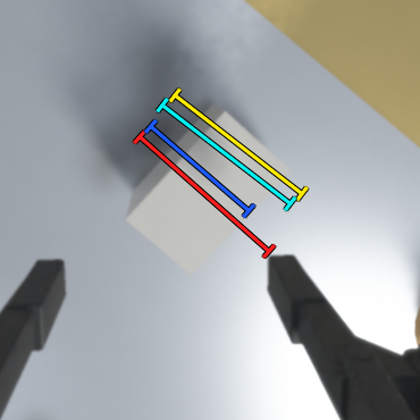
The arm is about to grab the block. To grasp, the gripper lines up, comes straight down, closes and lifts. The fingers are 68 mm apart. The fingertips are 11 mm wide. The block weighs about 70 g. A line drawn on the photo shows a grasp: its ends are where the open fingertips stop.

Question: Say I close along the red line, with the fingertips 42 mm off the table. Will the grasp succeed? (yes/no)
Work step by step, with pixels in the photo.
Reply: Open fingertips: (139, 136) and (269, 251)
Way in: clear.
Between the pads: nothing. They close 4 mm short of it.
Answer: no
